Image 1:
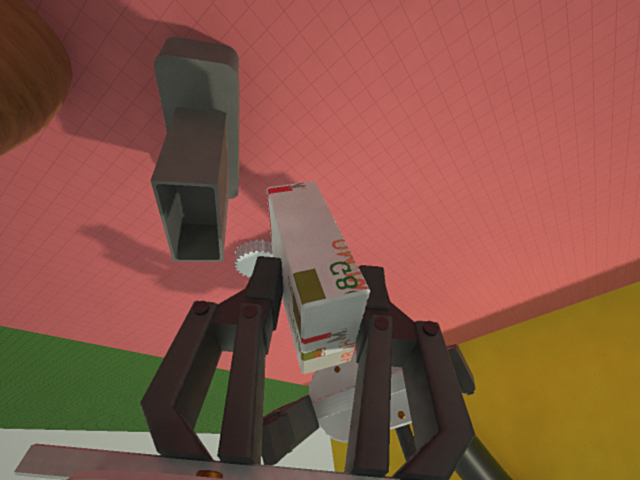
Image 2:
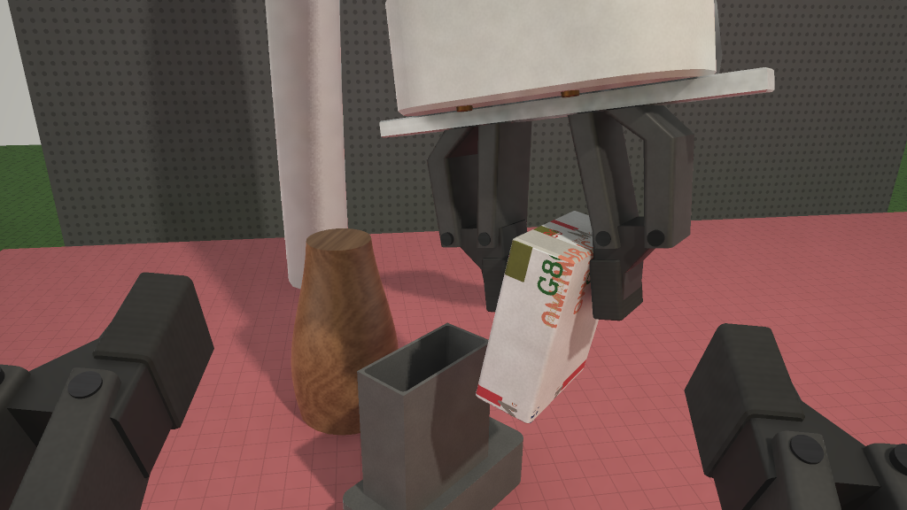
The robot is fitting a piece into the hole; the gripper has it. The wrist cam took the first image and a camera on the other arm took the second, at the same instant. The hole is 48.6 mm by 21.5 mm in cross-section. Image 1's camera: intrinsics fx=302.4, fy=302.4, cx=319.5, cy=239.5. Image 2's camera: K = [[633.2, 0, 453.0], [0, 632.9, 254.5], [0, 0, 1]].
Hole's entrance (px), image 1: (192, 227)
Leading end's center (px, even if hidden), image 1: (292, 226)
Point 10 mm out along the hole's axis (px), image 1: (189, 244)
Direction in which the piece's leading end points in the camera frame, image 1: [-0.29, -0.69, 0.67]
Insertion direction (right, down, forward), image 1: [-0.13, -0.76, 0.64]
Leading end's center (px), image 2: (532, 382)
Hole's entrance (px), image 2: (427, 355)
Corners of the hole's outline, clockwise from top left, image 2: (362, 371), (447, 324), (487, 341), (403, 392)
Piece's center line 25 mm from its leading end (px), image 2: (549, 321)
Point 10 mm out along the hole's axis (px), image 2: (427, 332)
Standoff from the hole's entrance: 3 mm
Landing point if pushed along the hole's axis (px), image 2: (531, 390)
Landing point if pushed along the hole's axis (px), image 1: (291, 220)

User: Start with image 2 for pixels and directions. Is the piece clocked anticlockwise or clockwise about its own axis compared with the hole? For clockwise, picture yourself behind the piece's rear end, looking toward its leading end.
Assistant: Anticlockwise

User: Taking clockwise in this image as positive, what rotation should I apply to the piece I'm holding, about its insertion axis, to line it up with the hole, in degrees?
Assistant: +8°

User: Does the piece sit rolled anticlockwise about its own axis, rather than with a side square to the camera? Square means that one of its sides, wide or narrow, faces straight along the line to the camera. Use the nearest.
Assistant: No

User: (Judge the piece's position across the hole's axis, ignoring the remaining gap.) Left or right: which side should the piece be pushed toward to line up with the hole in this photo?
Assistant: left

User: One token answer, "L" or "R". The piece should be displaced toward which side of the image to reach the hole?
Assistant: L

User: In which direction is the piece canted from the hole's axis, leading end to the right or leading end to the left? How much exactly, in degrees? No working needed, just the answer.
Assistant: Left, 10°

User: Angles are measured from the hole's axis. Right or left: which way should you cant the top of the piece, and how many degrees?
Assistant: Left, 10 degrees

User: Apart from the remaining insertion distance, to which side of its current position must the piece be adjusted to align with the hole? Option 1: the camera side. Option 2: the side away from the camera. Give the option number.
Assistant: 2

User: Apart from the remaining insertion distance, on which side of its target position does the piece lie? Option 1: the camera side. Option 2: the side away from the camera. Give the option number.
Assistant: 1
